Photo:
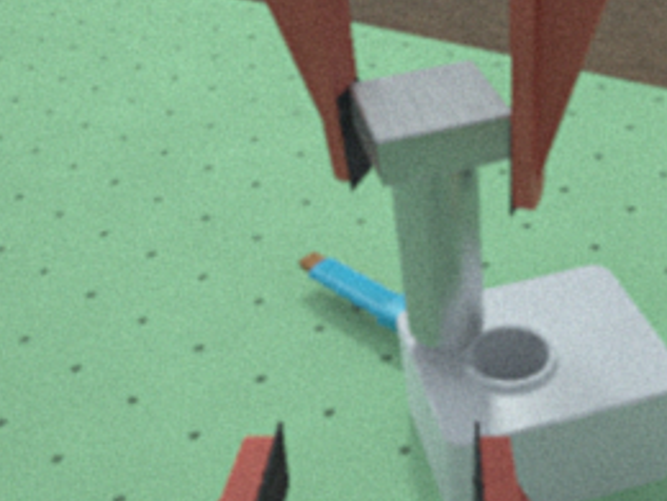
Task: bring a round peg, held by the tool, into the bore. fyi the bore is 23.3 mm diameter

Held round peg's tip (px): [446, 327]
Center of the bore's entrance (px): [509, 352]
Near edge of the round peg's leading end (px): [446, 348]
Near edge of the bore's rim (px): [512, 379]
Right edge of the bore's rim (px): [549, 350]
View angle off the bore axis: 48 degrees
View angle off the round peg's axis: 50 degrees
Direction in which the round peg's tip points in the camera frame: [0.07, 0.68, 0.73]
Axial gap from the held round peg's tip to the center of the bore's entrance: 2.4 mm
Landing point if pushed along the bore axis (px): [447, 334]

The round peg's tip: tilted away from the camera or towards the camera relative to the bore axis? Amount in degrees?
0 degrees

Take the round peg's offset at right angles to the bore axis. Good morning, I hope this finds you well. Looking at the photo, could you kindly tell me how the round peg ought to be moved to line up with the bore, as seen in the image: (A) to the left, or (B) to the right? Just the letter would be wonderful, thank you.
B

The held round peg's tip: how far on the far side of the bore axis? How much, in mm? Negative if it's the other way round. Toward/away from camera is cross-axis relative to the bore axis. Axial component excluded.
+9.7

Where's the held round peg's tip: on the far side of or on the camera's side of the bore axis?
Far side
